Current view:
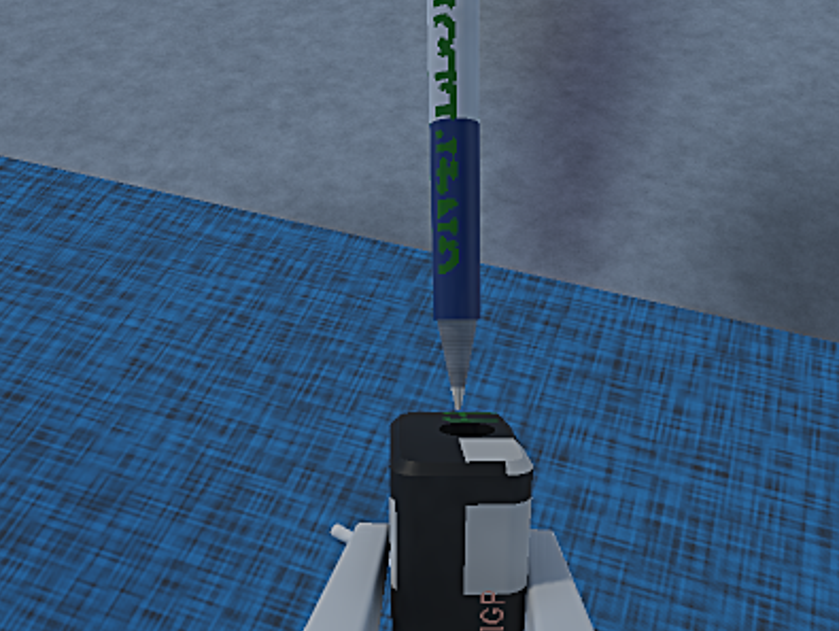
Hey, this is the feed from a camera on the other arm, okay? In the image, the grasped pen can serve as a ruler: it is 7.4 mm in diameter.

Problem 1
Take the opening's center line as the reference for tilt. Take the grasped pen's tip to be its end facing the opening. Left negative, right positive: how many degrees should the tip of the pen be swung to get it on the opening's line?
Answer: -2°

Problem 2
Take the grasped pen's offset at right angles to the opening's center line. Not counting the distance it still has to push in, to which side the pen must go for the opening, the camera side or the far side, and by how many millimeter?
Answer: To the camera side, 3.1 mm.

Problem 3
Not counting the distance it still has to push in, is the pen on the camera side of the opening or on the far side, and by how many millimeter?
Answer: On the far side, 3.1 mm.

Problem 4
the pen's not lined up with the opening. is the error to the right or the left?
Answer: to the left

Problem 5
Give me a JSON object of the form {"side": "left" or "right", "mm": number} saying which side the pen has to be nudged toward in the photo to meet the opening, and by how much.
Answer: {"side": "right", "mm": 1.4}

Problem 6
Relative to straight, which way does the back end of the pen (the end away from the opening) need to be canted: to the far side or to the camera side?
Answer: Camera side
